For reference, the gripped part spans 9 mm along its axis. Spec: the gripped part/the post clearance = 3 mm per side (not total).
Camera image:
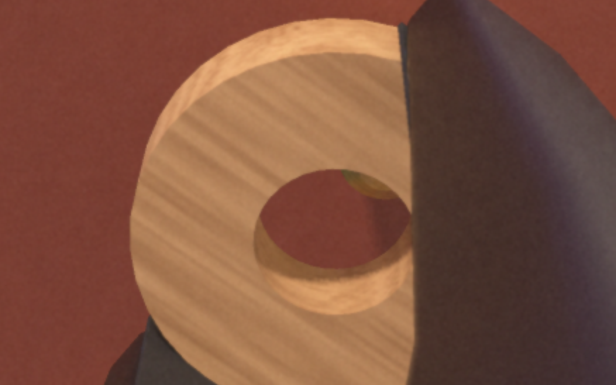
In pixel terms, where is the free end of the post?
(386, 164)
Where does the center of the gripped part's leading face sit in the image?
(334, 200)
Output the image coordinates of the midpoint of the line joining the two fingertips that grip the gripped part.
(327, 215)
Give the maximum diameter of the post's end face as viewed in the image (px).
58
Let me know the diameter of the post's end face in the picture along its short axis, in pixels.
52
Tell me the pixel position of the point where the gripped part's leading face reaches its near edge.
(326, 17)
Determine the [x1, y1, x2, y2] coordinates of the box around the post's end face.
[357, 138, 415, 190]
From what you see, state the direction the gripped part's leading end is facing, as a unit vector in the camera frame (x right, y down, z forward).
[0.02, -0.36, 0.93]
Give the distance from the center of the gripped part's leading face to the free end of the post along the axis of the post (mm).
1.6
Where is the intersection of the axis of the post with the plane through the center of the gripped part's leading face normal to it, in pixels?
(387, 171)
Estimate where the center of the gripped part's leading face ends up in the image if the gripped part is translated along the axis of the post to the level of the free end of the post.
(334, 193)
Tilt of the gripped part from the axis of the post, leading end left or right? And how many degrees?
0°
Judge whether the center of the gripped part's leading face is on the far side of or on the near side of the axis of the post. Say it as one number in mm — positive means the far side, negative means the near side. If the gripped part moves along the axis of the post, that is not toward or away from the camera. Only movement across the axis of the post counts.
3.0
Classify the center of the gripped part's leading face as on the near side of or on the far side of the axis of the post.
far side
